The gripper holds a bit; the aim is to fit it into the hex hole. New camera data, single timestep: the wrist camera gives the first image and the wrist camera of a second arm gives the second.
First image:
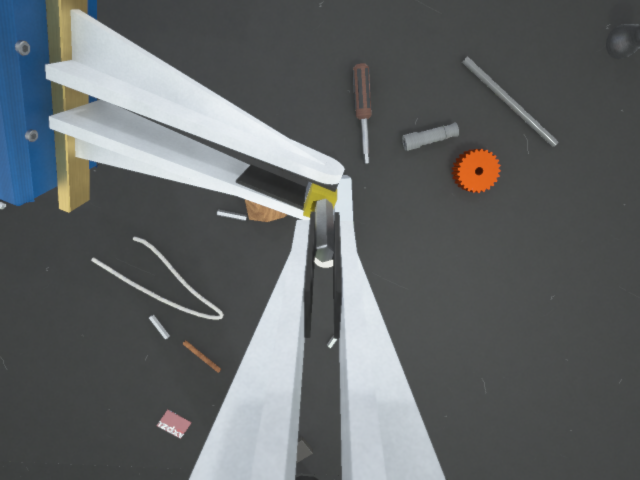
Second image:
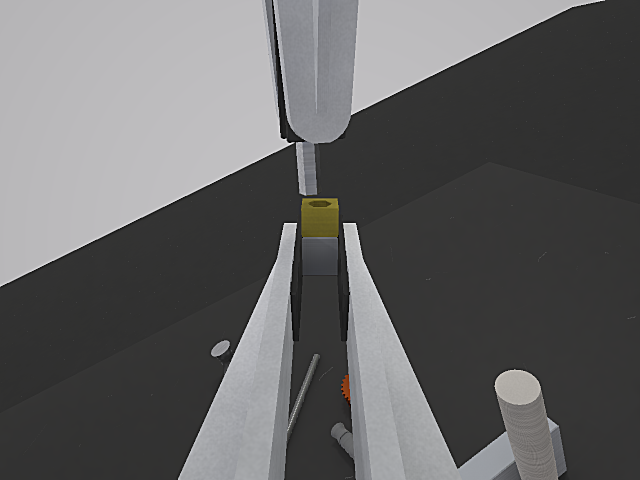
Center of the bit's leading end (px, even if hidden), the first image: (323, 206)
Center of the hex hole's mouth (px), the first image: (319, 207)
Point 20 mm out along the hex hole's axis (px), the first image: (318, 236)
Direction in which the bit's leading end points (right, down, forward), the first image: [0.00, -0.54, 0.84]
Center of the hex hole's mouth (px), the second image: (319, 203)
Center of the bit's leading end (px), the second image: (310, 193)
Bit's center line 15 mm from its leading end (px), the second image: (307, 145)
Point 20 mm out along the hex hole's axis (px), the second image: (319, 139)
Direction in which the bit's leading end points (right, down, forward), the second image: [0.05, 0.92, 0.38]
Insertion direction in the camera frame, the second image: [0.00, 0.92, 0.40]
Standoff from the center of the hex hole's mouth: 3.0 mm
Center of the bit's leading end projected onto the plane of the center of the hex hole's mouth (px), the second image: (310, 202)
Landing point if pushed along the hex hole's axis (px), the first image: (324, 202)

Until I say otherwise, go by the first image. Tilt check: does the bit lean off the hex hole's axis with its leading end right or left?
Left

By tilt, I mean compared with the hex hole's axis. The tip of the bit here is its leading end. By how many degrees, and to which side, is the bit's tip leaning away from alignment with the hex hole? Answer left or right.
2 degrees, left

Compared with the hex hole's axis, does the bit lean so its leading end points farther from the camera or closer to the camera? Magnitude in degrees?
Farther, 3 degrees

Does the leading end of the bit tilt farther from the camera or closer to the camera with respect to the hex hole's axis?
Farther

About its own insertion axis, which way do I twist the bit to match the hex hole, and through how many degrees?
Clockwise, through 7 degrees.

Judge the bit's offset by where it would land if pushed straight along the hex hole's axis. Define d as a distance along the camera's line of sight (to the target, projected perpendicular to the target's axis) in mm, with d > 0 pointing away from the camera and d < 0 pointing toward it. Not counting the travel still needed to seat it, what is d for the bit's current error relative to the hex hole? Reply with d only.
-2.7

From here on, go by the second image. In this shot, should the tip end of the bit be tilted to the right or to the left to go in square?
It should be tilted to the left.

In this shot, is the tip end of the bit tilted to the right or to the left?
It's tilted to the right.

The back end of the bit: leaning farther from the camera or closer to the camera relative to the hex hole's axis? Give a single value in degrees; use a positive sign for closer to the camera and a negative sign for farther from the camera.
-1
